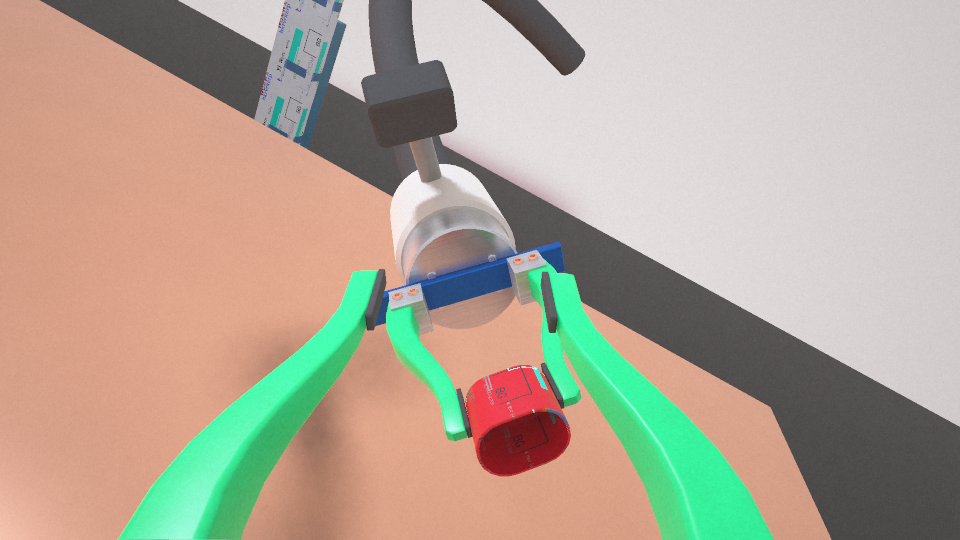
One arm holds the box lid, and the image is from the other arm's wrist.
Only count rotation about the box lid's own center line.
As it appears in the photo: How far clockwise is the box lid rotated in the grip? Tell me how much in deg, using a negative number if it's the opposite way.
-5

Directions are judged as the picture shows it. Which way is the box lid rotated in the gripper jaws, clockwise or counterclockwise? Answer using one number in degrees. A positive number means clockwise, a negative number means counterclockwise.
-5

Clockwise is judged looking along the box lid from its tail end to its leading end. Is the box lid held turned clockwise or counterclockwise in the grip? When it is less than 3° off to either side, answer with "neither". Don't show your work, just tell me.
Clockwise

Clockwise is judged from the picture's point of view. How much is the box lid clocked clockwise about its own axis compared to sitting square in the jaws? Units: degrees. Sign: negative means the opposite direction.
-5
